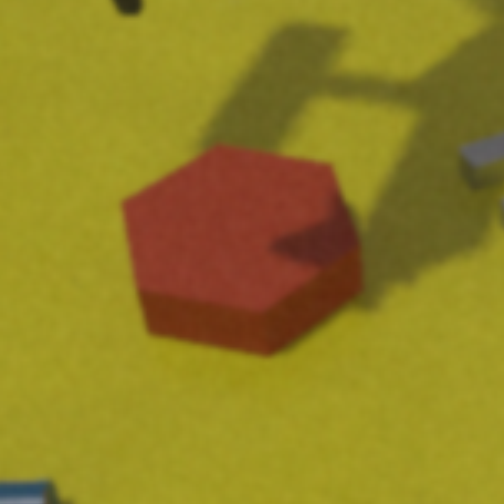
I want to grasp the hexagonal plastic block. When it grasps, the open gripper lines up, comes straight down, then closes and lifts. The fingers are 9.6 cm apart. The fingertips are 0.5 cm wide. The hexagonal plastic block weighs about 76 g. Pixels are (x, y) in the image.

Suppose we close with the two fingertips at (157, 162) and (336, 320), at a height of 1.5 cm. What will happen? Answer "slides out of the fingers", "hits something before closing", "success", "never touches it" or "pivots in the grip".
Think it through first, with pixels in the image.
Way in: clear.
The fingers overlap it by 0.6 cm from their tips.
Width at the pads: 6.8 cm
Once gripped, the pads press on it about 5° from head-on.
Weight: about 76 g
Center of mass: (242, 246), 0.1 cm horizontally from the middle of where it's gripped
The pads can hold that.
Answer: success
